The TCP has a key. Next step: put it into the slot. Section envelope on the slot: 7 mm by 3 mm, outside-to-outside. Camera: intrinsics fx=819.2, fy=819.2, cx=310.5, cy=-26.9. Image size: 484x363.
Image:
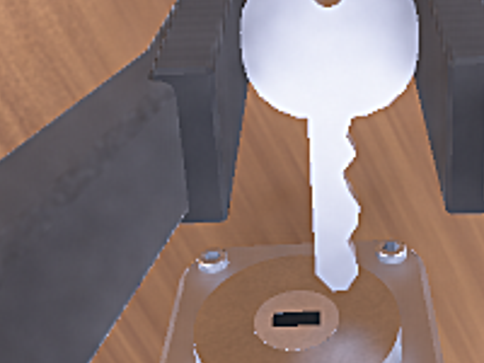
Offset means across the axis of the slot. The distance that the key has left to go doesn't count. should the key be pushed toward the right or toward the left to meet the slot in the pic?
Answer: toward the left

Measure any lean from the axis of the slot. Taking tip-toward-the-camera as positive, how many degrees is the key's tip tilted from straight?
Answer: -4 degrees

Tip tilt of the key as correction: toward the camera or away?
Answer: As correction, the tip should be tilted 4° toward the camera.

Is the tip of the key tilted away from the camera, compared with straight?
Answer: Yes
